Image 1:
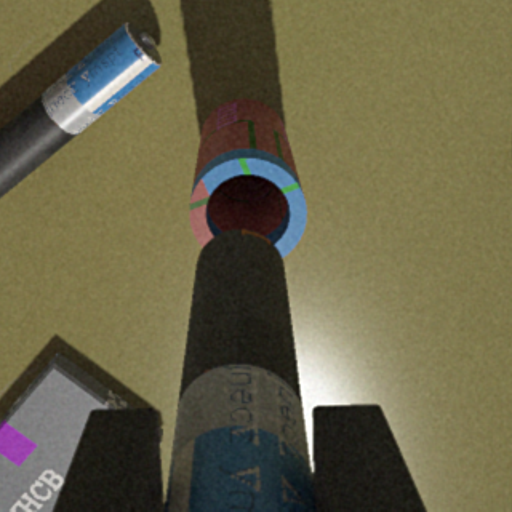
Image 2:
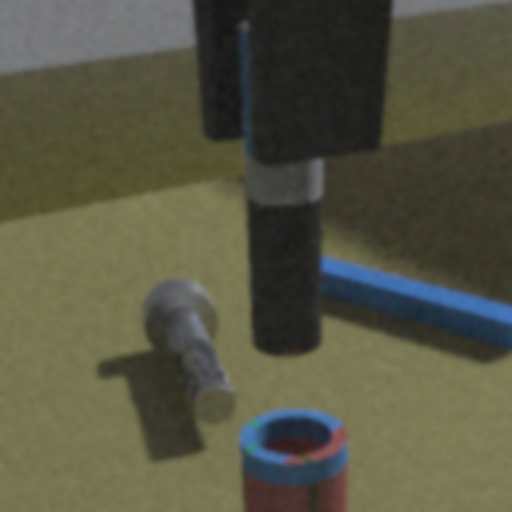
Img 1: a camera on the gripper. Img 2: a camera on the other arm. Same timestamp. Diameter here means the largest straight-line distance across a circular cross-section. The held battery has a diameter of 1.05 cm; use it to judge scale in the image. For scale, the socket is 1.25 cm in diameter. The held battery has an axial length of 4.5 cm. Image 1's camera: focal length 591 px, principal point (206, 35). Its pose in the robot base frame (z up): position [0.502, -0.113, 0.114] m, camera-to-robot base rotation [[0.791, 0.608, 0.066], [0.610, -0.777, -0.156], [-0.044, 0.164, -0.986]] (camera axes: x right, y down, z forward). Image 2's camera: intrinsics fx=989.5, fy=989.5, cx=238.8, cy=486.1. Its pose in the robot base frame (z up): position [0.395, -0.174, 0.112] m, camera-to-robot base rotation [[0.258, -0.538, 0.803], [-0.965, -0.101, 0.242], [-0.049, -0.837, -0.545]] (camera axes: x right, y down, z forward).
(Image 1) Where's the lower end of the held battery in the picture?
(240, 268)

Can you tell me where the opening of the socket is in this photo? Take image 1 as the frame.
(247, 214)

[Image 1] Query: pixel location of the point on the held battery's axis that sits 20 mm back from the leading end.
(240, 397)

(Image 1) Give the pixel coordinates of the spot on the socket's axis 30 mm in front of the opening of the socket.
(255, 356)

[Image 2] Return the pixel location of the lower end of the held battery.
(286, 343)

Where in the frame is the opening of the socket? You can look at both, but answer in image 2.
(293, 435)

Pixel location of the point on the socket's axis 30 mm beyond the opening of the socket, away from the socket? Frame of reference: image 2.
(289, 254)

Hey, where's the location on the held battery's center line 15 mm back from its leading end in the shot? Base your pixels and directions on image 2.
(285, 246)

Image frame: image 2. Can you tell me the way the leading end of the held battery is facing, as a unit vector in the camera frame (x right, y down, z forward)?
[0.04, 0.83, 0.55]

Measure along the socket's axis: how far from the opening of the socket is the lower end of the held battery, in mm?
16.9 mm

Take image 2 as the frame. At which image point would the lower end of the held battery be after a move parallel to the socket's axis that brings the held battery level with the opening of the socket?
(289, 440)

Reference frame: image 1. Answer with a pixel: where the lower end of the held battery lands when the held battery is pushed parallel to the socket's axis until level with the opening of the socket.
(238, 205)

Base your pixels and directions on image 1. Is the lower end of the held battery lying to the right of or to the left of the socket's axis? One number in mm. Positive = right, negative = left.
-1.3

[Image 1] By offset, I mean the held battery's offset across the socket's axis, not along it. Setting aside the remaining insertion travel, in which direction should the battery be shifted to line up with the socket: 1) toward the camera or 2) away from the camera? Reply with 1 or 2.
2

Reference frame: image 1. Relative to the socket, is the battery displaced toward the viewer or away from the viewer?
Toward the viewer

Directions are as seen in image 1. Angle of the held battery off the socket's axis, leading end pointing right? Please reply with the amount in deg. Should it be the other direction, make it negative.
0.7

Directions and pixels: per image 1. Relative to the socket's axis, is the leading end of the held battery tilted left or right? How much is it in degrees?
Right, 0.7°
